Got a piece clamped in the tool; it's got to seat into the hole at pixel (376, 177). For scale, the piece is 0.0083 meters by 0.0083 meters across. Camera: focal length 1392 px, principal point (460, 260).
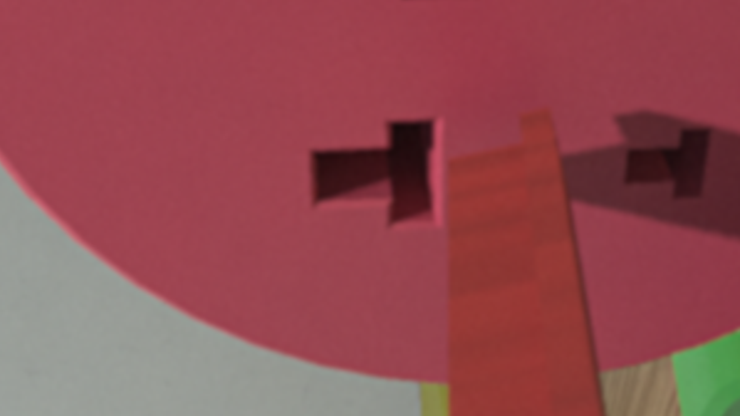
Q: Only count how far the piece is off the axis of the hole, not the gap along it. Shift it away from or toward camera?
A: Away
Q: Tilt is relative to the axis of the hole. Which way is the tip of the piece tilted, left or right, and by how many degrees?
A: Right, 4.5 degrees
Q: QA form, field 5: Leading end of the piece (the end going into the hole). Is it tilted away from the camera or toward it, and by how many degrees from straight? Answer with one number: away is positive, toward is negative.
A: 7.7°
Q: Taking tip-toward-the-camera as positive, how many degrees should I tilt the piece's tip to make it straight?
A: 7.7 degrees
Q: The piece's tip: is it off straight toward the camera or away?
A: Away, by 7.7°.
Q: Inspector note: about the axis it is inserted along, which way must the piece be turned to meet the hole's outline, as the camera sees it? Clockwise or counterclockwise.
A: clockwise
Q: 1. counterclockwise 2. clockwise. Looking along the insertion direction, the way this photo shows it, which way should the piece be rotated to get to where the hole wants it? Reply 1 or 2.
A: 2
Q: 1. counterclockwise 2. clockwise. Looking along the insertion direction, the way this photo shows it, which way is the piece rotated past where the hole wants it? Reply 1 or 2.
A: 1
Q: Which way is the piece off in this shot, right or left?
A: It's off to the right.
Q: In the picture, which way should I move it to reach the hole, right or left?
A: left
